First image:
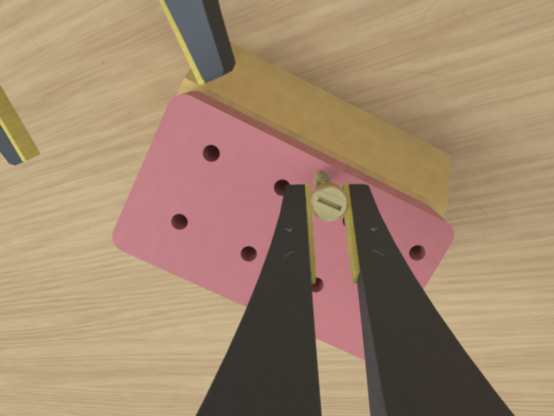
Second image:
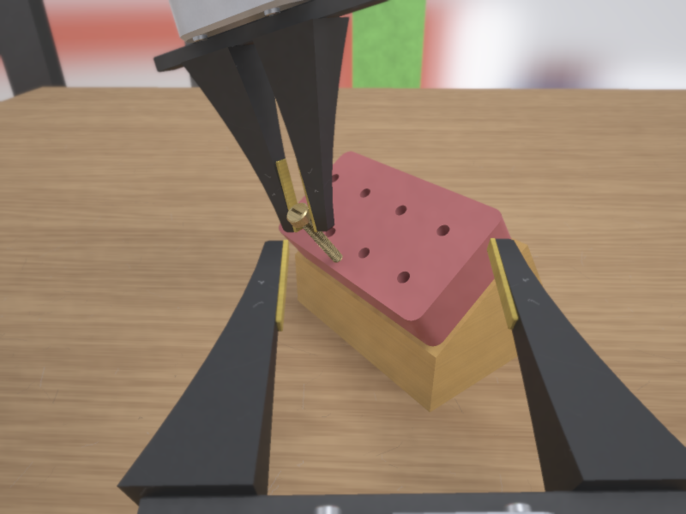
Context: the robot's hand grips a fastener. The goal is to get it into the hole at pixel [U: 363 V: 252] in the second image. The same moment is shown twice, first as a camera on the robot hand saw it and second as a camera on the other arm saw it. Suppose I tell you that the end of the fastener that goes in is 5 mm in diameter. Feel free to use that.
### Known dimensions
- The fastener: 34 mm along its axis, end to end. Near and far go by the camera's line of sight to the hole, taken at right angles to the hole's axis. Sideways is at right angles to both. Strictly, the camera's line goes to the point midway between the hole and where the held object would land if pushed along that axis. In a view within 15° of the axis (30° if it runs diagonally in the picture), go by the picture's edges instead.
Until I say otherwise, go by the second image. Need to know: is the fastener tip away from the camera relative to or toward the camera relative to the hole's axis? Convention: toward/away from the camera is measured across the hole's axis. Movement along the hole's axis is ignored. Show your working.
The second image: tip at (337, 258), hole at (363, 252)
The first image: tip at (321, 178), hole at (282, 187)
Let g be the gap along the axis, d the offset away from the second image's camera, and s the offset to the right in the second image
s ≈ -10.0 mm
In the second image it looks 5.3 mm out along the axis: 0.7 g + 0.71 d + 0.02 s = 5.3
In the first image it looks 12.3 mm across the axis (right is positive): 0.76 d - 0.66 s = 12.3
Solving: g = 0.3 mm, d = 7.5 mm
Final answer: away

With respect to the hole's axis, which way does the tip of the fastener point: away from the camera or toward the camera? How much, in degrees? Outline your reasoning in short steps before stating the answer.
If it were straight, the fastener would be seen about 46° from end-on
It's seen about 45° from end-on
Its tail end leans 46 - 45 = 1° toward the camera, so its tip points away from the camera
Final answer: away, 1°
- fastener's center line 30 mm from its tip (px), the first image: (328, 200)
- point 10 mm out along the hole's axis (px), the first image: (282, 194)
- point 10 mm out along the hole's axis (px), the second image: (353, 239)
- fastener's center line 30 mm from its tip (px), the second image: (301, 217)
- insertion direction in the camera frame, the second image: [0.47, 0.53, 0.71]
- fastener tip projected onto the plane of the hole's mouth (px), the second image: (338, 258)
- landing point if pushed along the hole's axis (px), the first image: (321, 178)
